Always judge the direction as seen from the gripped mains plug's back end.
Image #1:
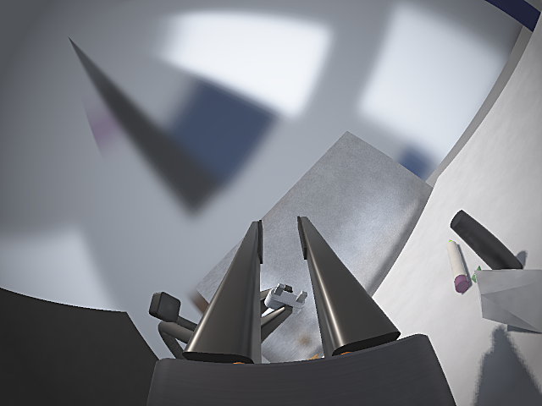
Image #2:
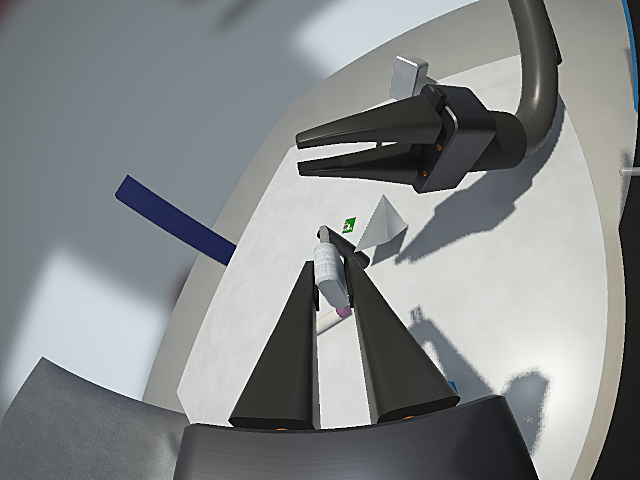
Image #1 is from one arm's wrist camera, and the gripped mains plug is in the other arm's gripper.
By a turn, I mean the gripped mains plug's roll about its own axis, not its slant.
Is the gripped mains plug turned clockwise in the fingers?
no

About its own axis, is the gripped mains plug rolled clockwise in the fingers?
no
